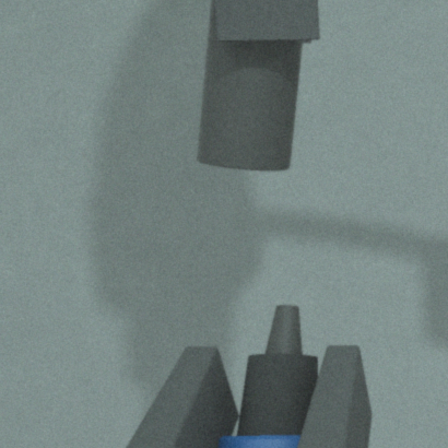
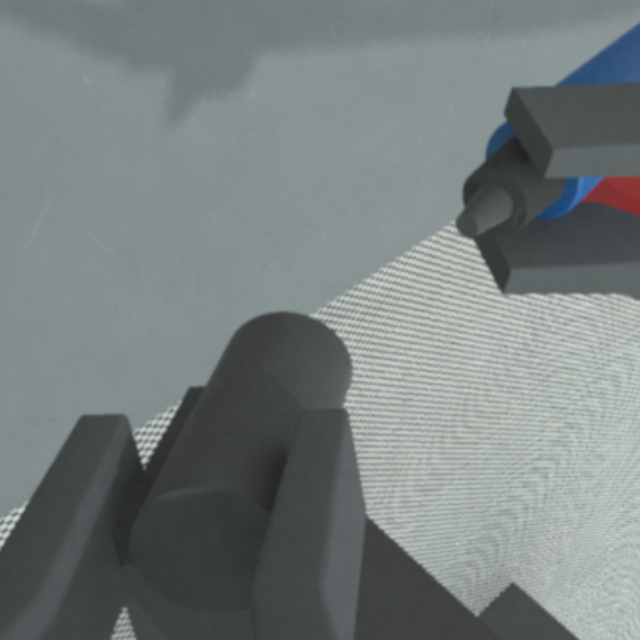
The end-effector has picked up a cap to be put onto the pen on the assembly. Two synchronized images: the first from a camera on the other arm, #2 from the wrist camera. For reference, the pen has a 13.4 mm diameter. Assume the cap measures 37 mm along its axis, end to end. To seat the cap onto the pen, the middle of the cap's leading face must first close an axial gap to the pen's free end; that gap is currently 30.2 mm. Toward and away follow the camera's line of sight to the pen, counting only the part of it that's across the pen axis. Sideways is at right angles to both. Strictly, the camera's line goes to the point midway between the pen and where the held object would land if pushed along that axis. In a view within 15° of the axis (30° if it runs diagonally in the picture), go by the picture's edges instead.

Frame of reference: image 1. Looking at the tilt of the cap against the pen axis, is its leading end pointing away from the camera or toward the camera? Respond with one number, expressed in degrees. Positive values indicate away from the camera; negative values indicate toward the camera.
24

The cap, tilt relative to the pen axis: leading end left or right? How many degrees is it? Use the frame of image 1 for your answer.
0°

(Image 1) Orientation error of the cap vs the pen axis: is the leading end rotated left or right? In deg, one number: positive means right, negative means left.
0

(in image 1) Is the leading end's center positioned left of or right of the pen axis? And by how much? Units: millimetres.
Left, 10.4 mm

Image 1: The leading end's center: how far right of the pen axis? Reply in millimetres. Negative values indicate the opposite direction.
-10.4

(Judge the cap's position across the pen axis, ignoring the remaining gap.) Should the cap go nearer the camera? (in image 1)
Yes

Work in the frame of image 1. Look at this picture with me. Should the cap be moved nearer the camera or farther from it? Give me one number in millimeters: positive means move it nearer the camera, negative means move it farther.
+12.1 mm

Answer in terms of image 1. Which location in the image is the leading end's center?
(244, 164)

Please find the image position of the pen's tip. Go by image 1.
(287, 306)

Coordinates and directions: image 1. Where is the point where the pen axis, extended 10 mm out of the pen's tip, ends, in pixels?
(292, 252)

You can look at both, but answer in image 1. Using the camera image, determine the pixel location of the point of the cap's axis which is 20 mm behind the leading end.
(253, 66)

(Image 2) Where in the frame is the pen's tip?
(466, 226)

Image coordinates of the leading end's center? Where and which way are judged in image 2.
(289, 365)

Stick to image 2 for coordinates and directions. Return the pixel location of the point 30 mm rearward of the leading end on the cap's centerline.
(228, 508)

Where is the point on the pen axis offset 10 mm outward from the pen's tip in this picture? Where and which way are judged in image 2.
(433, 254)

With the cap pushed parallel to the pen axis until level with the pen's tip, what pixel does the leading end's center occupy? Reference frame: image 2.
(405, 268)

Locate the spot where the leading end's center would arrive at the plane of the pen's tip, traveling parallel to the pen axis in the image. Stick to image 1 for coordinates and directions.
(228, 313)

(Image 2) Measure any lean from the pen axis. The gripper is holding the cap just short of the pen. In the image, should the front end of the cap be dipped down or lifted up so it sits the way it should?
down

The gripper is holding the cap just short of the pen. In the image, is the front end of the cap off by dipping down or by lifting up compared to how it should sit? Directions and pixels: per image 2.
up

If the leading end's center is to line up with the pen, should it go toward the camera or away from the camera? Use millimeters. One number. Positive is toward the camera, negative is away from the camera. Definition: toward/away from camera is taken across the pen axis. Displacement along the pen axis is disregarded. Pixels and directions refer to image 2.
15.9
